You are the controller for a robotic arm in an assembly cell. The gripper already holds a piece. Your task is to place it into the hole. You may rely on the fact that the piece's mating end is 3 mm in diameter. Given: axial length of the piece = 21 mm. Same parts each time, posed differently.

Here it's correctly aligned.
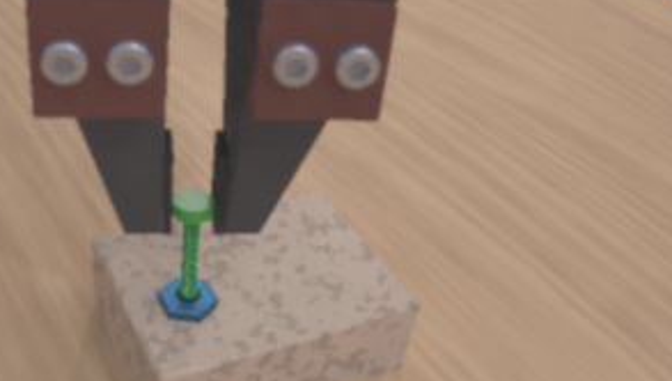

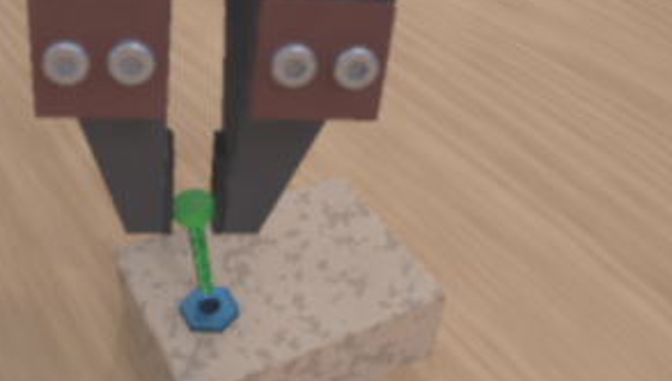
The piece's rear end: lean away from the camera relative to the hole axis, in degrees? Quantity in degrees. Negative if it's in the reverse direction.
0

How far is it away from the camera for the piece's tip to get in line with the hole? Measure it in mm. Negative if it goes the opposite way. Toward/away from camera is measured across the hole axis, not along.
-3.0

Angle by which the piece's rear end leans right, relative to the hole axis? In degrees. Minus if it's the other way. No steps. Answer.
-3

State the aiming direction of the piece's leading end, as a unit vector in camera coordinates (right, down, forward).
[0.15, 0.76, 0.64]

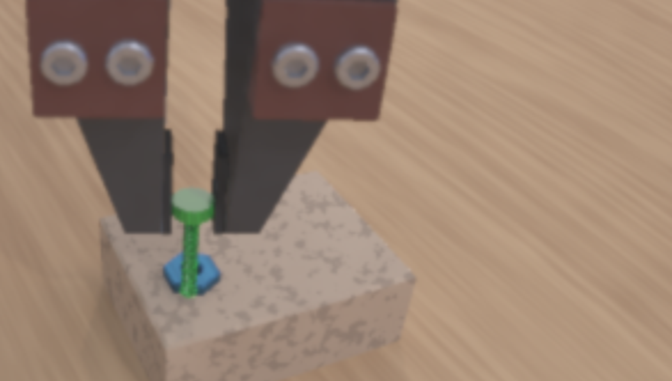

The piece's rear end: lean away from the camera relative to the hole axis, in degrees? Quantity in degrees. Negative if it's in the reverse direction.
0

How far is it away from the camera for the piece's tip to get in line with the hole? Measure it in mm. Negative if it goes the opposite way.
7.4

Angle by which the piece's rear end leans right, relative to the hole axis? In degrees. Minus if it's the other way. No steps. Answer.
1

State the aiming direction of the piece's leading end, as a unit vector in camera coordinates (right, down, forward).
[-0.02, 0.81, 0.59]

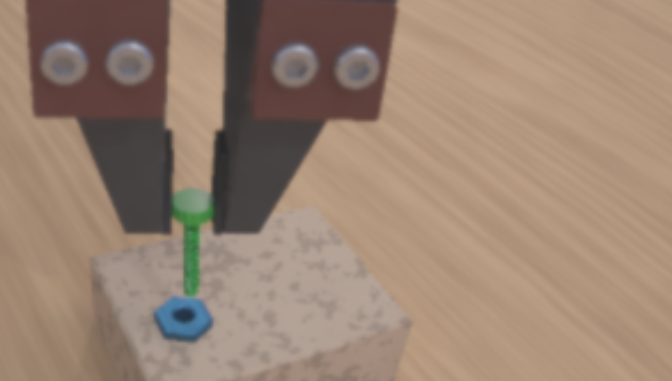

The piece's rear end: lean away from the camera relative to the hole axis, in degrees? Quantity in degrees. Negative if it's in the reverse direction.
-1

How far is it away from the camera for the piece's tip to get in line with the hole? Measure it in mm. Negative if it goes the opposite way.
-0.7

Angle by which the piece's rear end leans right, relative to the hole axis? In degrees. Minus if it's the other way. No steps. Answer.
-1

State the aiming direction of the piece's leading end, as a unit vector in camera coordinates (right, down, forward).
[0.01, 0.79, 0.61]

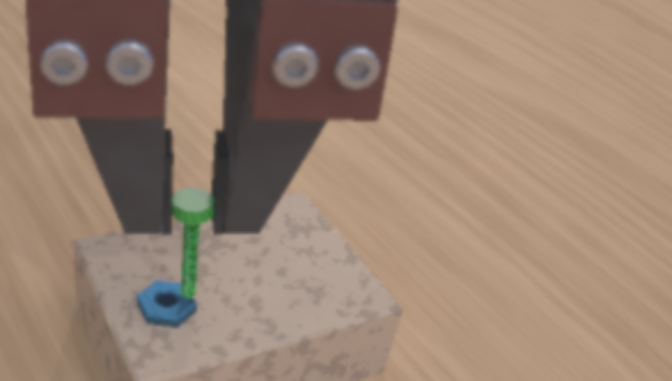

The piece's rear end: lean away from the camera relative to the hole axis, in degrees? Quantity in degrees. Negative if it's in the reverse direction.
1

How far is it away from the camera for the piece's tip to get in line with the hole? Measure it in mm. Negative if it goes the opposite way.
-1.4

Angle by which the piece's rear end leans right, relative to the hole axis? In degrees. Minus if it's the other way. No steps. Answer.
0

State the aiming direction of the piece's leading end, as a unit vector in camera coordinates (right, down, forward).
[-0.02, 0.81, 0.59]

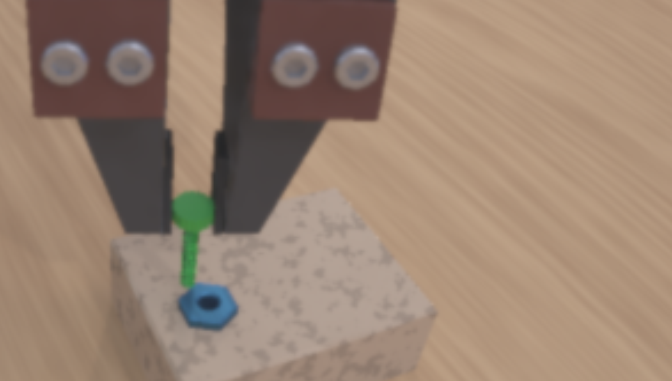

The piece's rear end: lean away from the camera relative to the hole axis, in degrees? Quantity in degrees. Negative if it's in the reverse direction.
-7

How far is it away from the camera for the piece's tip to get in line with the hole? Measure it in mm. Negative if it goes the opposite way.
-3.7

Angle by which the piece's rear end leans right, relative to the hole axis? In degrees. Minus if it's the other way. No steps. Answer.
1

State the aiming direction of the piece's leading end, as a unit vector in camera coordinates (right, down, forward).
[-0.03, 0.68, 0.73]

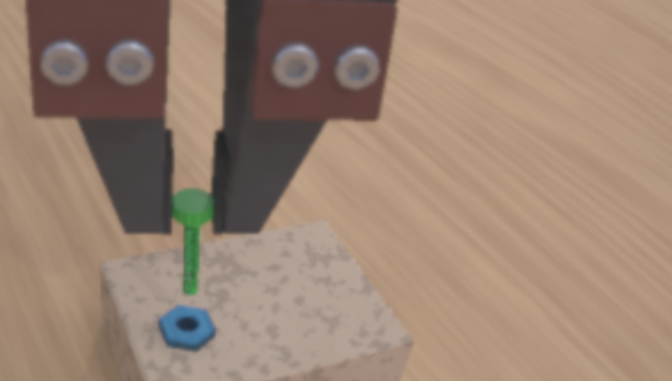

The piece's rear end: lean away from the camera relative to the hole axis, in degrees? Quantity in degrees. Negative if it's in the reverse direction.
-2

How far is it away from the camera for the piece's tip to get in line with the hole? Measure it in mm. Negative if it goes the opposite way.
-0.3

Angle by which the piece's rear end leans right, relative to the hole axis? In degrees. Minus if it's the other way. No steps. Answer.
-1

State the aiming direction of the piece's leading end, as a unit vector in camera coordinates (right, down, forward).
[0.00, 0.78, 0.62]

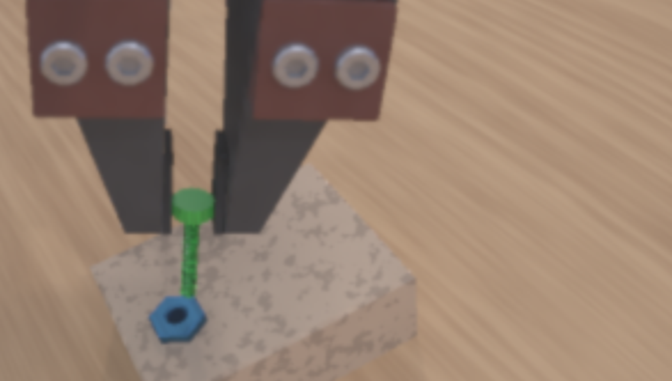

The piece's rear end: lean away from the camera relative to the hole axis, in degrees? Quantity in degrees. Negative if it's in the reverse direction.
2

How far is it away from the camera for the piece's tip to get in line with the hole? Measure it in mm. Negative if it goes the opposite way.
0.0

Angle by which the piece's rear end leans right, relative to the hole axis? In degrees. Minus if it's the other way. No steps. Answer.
17

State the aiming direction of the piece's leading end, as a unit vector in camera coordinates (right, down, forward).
[-0.02, 0.81, 0.59]
